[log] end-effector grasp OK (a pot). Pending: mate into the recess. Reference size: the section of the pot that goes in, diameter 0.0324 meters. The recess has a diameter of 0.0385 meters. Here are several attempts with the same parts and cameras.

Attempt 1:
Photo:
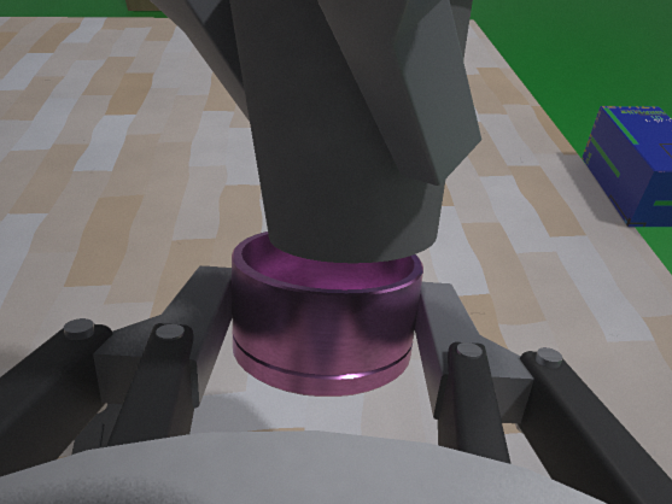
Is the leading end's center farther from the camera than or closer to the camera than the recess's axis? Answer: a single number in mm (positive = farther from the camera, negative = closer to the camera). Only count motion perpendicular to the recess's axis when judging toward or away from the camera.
-13.6
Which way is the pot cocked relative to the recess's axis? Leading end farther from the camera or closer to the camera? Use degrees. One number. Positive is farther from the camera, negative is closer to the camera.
1.1
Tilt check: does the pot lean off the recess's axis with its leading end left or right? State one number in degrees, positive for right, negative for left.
5.2
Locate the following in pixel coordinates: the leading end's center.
(353, 232)
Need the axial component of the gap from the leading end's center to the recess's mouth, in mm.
9.9

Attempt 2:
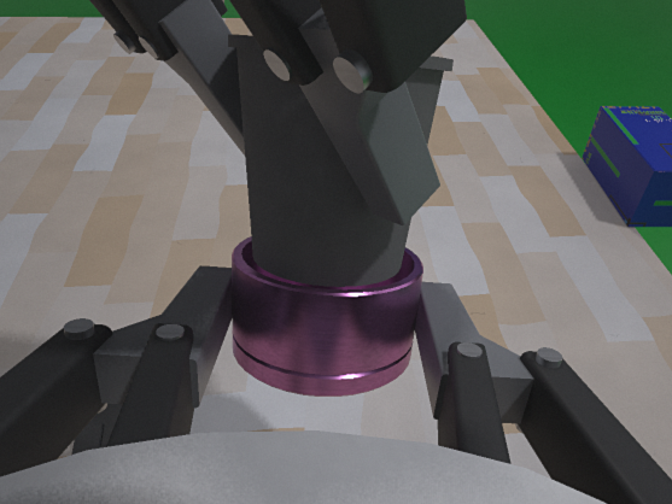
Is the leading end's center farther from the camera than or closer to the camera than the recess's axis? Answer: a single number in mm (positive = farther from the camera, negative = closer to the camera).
-2.2
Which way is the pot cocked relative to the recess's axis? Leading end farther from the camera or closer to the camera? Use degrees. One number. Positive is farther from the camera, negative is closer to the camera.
0.0
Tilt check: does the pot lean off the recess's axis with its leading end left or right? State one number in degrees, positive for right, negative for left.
-0.1
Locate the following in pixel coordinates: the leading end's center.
(328, 257)
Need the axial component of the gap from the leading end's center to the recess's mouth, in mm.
0.2

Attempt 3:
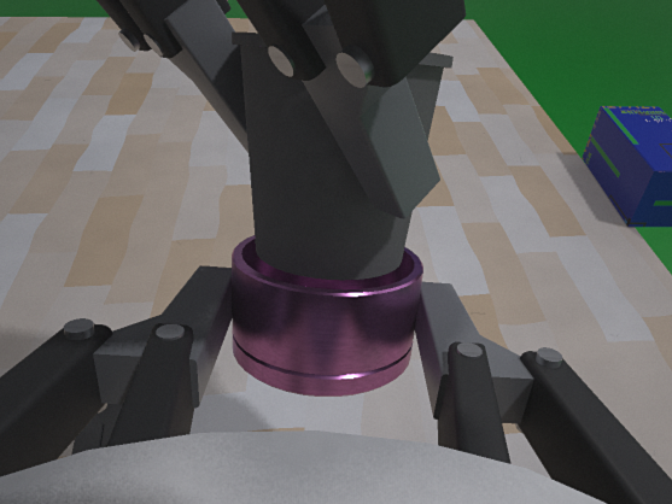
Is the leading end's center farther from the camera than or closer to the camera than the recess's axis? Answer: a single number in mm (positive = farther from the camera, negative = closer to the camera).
0.0
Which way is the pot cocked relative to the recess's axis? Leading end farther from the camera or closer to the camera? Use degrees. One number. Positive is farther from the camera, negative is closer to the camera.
0.0
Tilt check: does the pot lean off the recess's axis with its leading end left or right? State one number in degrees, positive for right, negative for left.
0.0
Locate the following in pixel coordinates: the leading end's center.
(329, 252)
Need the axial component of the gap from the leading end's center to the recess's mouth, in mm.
0.7

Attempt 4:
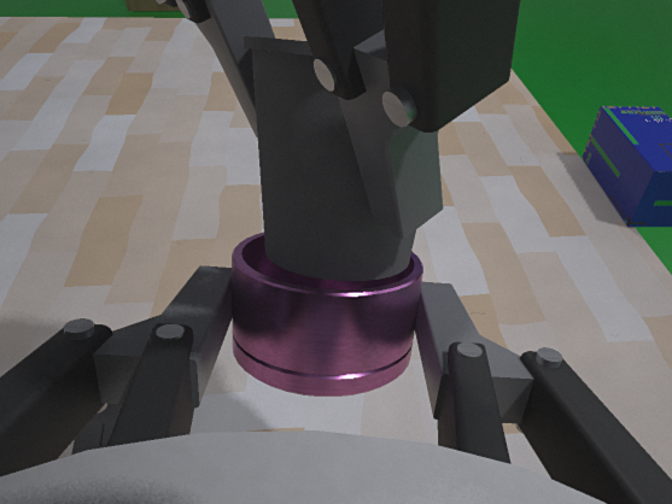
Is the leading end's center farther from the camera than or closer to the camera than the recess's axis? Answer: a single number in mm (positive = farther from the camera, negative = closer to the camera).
1.0
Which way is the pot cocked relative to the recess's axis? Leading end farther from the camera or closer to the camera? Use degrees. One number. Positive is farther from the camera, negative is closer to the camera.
-0.1
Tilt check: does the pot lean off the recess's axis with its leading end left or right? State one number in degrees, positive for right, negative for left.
0.0
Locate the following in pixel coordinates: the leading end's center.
(338, 253)
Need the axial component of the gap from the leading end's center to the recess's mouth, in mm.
0.2
